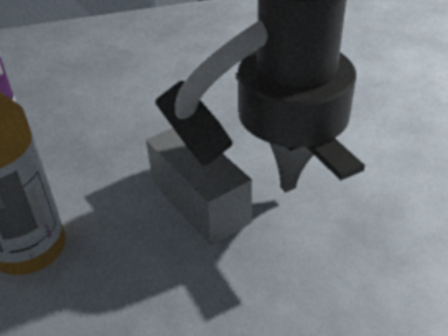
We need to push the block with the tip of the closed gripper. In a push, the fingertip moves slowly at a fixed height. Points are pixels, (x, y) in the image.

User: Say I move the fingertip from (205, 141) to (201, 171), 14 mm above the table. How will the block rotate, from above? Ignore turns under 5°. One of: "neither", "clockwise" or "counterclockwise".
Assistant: counterclockwise
